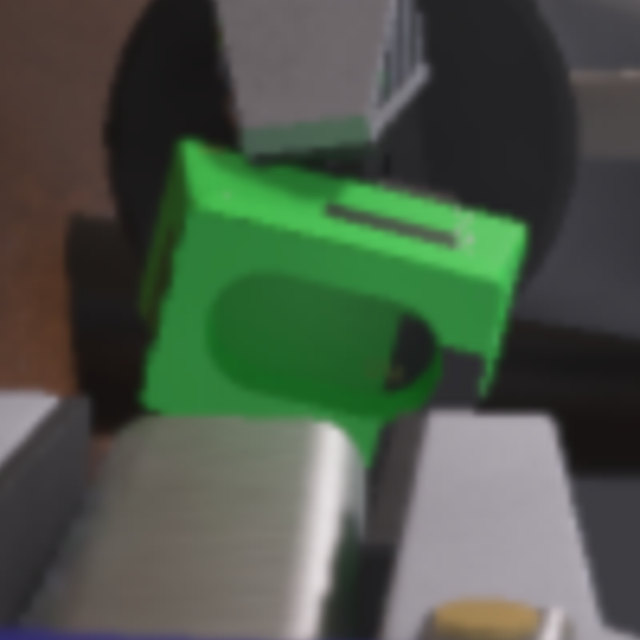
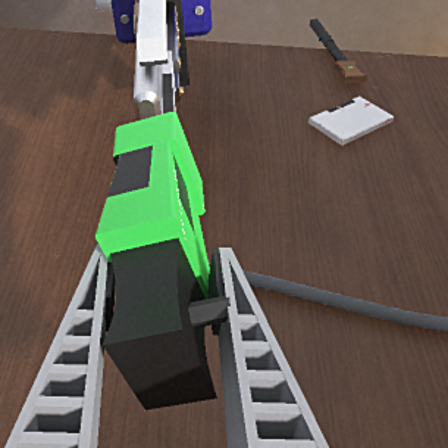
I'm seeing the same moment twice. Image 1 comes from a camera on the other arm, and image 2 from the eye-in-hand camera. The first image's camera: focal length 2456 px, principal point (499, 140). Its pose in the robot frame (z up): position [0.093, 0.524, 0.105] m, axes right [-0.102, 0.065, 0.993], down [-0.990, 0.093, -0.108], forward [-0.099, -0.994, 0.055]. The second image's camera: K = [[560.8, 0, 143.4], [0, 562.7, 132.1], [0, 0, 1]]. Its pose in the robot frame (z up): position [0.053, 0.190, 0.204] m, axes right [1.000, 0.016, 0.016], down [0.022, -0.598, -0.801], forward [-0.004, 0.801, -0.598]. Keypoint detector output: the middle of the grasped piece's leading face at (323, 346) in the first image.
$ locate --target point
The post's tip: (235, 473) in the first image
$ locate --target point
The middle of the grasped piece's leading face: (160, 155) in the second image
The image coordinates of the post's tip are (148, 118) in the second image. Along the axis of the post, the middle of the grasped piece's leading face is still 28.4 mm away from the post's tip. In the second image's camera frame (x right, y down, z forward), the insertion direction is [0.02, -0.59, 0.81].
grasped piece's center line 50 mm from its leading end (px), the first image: (333, 261)
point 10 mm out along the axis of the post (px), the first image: (242, 443)
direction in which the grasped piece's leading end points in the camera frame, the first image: [0.05, 0.09, -0.99]
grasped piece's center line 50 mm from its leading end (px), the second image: (161, 296)
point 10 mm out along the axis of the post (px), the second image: (148, 135)
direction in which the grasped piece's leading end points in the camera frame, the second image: [0.02, -0.59, 0.81]
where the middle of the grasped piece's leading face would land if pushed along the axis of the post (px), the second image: (159, 103)
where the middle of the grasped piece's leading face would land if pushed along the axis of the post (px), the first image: (315, 415)
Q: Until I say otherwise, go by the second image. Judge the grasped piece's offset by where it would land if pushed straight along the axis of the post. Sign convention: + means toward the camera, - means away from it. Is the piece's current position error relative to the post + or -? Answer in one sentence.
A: The error is +.
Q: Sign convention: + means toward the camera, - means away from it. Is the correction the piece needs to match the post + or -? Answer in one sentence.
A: The correction is -.
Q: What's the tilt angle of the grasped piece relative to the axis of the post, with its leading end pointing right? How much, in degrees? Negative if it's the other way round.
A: 0
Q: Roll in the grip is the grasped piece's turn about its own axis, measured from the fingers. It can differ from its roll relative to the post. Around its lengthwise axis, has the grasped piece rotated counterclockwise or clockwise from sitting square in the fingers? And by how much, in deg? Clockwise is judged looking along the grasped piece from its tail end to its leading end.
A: counterclockwise, 21°
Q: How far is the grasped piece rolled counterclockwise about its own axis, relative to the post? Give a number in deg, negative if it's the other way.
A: 12
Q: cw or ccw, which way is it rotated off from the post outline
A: ccw
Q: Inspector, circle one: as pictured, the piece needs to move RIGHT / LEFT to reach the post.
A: Left
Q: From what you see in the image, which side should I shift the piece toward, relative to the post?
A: The left
